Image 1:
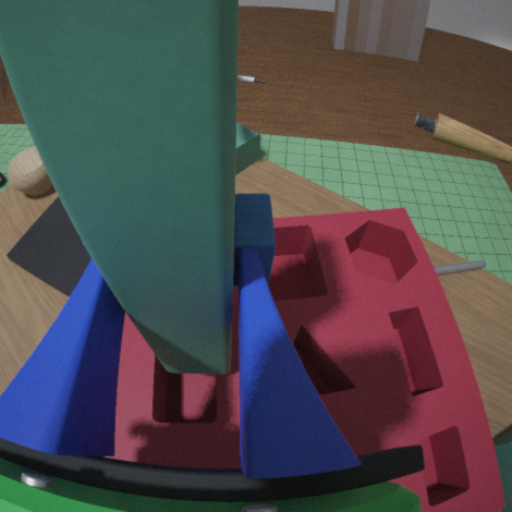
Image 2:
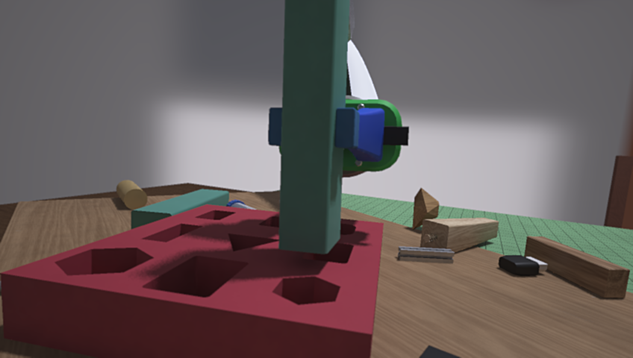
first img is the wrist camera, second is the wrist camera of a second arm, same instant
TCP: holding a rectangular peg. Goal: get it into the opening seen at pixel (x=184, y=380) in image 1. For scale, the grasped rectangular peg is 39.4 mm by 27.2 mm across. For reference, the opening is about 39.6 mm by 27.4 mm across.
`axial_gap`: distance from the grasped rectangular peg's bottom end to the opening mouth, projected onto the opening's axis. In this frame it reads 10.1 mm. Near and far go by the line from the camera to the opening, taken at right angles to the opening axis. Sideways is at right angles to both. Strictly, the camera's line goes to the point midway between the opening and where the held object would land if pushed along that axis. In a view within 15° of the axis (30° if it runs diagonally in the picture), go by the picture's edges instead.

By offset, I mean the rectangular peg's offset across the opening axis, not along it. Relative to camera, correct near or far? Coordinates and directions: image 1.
Near

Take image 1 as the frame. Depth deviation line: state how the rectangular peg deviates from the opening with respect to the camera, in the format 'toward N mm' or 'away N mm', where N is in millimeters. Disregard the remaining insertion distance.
away 15.4 mm

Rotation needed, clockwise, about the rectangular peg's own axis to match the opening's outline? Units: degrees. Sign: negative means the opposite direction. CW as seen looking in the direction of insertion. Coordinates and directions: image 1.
-3

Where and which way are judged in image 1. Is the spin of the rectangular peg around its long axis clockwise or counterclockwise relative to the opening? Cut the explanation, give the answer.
clockwise

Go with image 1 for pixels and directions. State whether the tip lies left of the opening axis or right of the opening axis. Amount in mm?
right, 15.2 mm

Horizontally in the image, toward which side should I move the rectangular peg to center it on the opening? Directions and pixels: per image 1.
The left.

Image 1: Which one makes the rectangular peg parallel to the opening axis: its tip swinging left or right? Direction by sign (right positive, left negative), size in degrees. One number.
1

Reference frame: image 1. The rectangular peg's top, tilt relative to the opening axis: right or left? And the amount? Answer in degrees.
right, 1°

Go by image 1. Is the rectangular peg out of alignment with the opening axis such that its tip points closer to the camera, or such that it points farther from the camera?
farther

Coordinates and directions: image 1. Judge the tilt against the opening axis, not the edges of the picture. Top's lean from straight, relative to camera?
3° toward the camera.
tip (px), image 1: (199, 330)
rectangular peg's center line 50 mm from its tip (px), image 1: (187, 275)
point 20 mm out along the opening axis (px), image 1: (176, 368)
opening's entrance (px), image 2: (329, 251)
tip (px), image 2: (311, 242)
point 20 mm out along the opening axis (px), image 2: (331, 220)
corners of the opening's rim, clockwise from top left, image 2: (314, 240), (354, 245), (347, 264), (300, 258)
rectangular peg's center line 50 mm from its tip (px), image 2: (314, 155)
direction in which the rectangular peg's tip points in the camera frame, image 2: [-0.04, 0.99, 0.09]
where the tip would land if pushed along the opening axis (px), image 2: (310, 259)
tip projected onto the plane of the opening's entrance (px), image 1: (201, 338)
